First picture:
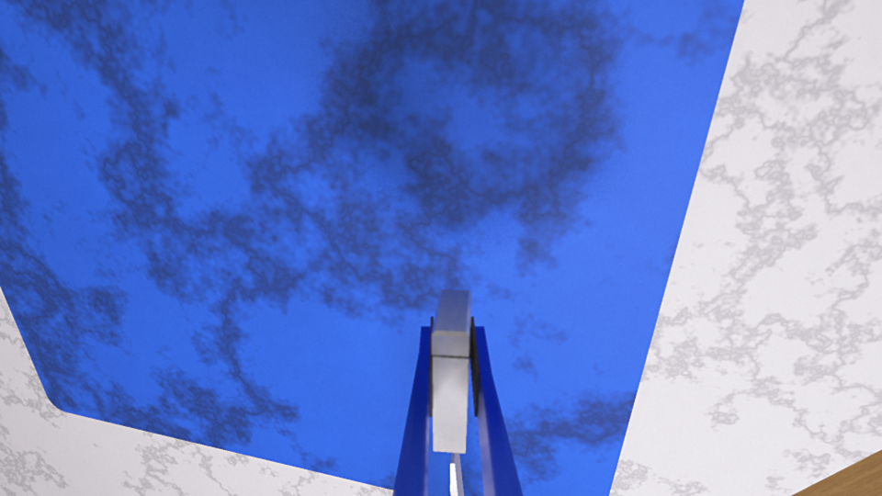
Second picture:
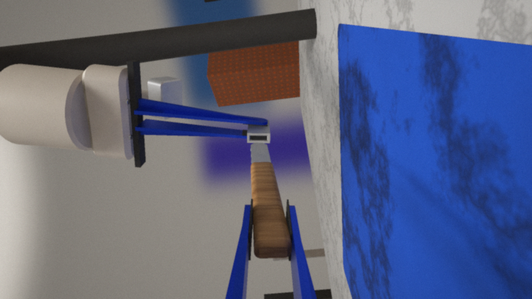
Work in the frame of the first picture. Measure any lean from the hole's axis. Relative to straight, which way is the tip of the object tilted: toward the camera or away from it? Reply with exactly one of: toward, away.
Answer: toward

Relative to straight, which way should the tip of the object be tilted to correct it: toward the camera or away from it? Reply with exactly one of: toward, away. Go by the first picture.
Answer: away

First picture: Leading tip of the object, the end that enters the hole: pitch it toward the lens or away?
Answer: Away

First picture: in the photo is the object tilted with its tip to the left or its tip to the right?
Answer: left
